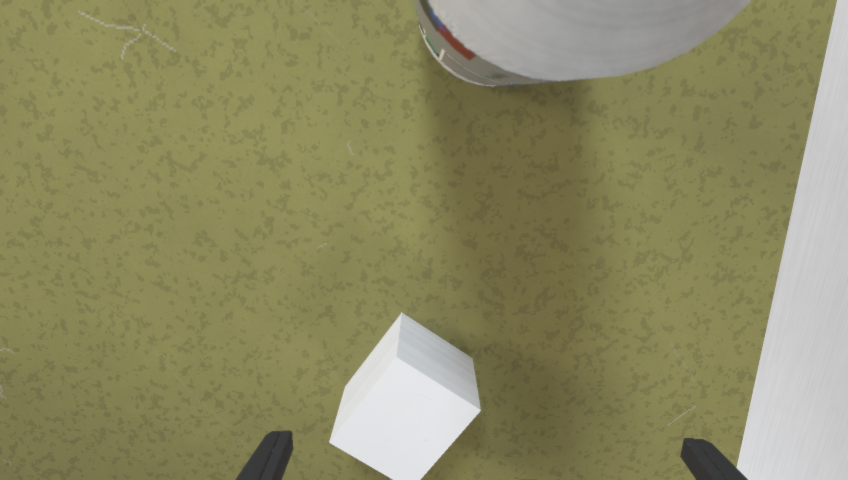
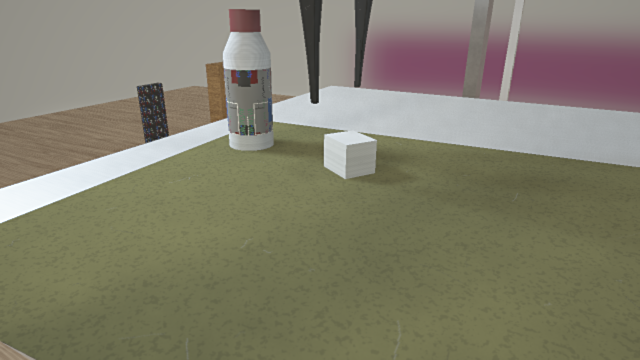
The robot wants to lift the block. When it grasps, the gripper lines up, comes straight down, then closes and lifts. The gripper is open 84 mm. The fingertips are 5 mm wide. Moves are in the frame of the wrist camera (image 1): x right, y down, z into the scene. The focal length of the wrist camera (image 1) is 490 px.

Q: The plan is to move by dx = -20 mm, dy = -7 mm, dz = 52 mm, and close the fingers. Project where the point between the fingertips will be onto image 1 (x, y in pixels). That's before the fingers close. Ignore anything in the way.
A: (403, 354)

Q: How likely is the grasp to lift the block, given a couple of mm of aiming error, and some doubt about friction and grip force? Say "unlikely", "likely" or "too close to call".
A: unlikely
